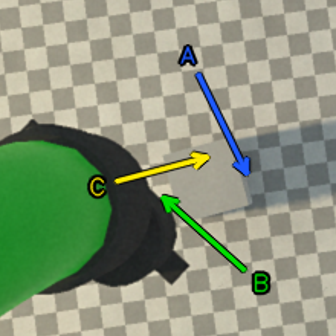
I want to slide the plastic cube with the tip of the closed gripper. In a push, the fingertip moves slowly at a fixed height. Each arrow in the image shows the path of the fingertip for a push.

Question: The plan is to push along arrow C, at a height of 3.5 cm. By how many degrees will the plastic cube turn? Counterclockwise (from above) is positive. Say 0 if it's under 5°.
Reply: -38
